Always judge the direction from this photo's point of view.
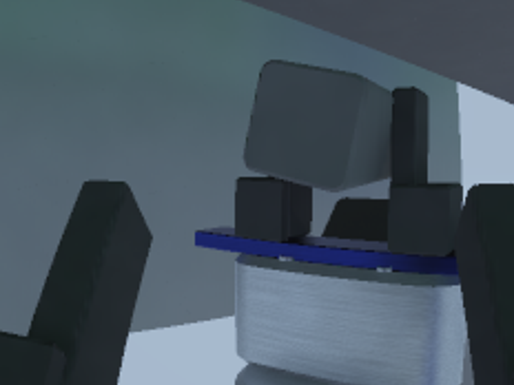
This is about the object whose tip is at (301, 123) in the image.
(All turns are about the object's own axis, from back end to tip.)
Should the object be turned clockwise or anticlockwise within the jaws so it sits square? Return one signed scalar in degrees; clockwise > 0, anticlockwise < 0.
-11.6
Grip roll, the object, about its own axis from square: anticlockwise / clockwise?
clockwise
